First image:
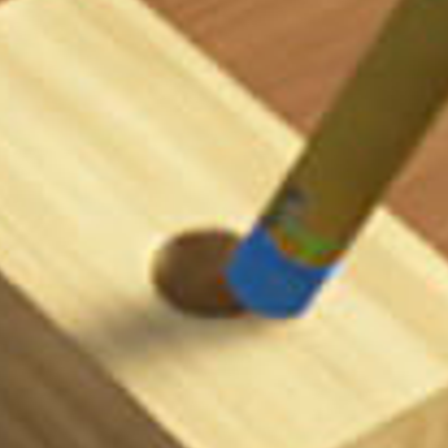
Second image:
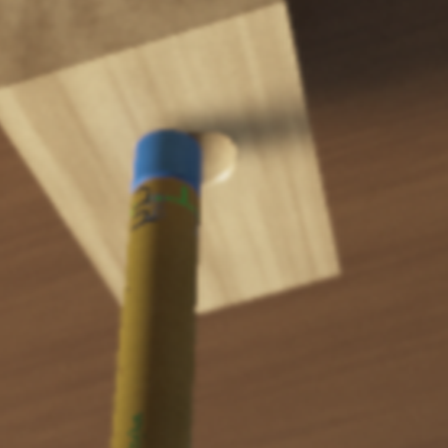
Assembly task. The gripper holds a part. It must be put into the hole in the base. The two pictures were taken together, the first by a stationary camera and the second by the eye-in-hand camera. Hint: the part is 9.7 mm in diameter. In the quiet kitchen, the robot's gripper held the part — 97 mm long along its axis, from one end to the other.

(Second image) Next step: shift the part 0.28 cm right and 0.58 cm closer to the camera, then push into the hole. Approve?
No. That move goes the wrong way. Tilt the part's tail end 12° right and 11° farther from the camera, pivoting on its leading end. Shift the part 0.28 cm right and 0.58 cm farther from the camera. Then slide it straight in.
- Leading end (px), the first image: (265, 289)
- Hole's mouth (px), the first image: (209, 270)
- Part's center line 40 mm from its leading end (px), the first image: (434, 36)
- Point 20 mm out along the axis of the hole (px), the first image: (234, 133)
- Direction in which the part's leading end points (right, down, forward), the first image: [-0.31, 0.64, 0.70]
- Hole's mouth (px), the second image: (192, 163)
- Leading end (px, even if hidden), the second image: (169, 150)
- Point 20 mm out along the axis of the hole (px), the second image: (219, 282)
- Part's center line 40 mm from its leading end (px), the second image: (155, 385)
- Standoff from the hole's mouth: 0.12 cm
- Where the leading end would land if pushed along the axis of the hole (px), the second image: (167, 143)
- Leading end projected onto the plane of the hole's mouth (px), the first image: (264, 297)
